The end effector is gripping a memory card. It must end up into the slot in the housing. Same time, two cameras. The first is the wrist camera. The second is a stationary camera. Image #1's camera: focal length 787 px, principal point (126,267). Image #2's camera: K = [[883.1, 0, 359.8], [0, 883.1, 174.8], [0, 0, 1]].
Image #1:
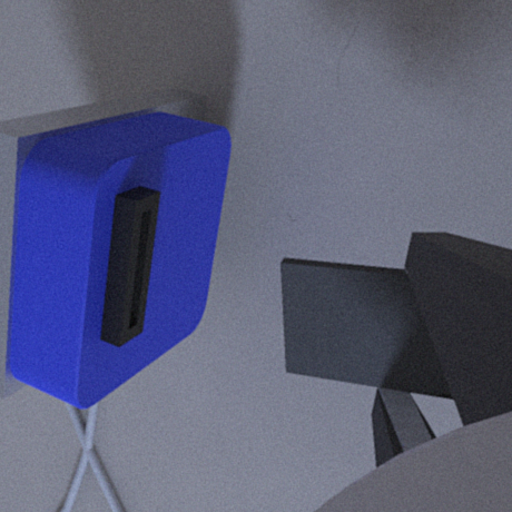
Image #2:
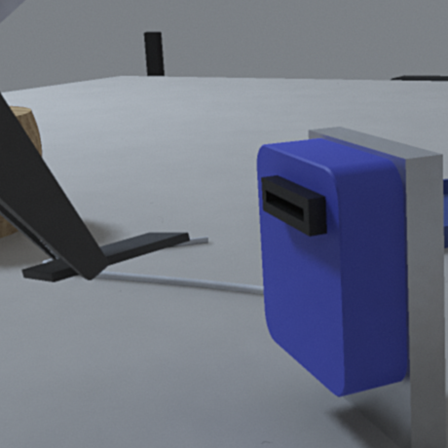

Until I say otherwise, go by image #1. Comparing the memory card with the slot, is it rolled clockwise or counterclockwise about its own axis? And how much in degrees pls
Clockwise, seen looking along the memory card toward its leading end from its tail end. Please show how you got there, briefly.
Across its leading end, its midline runs from (281,260) to (287,369)
Matched to the slot, that would run from (285,255) to (283,375)
So it's rolled about 11° counterclockwise
So: Counterclockwise, 11°
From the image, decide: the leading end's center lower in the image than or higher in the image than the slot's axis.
Higher
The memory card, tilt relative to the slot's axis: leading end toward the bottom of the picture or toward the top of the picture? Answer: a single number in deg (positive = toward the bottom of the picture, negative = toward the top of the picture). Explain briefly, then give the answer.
Leading end at (284,316)
20 mm back along its center line: (396,331)
If it were straight, that would be at (391,353)
The difference has a component of 22.6 px toward the top of the picture
At about 5.74 px/mm, that's 22.6 / 5.74 = 3.9 mm
Its tail end leans asin(3.9 / 20) = 11° that way, so its leading end points toward the bottom of the picture
So: 11
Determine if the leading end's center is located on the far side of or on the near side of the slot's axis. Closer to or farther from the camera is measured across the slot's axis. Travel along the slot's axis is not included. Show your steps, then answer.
Image #1: leading end at (284,316), slot at (139,270)
Image #2: leading end at (169,236), slot at (283,205)
Let g be the gap along the axis, d the offset away from image #1's camera, and s the offset downward in image #1
s ≈ -0.7 mm
In image #1 it looks 28.2 mm out along the axis: 0.9 g + 0.45 d = 28.2
In image #2 it looks 3.5 mm across the axis (down is positive): 0.77 d - 0.64 s = 3.5
Solving: g = 29.4 mm, d = 4.0 mm
So: Far side
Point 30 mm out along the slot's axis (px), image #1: (279,319)
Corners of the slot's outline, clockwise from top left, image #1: (142,212), (151,208), (137,324), (128,330)
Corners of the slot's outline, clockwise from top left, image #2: (265,189), (303,208), (304,222), (266,202)
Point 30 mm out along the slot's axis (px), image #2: (167,222)
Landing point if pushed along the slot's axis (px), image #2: (283,219)
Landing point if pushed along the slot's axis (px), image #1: (149,270)
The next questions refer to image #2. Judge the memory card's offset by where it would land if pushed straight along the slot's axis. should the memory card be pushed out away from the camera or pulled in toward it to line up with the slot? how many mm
pulled in toward the camera, 2.0 mm
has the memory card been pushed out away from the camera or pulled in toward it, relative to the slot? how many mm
pushed out away from the camera, 2.0 mm
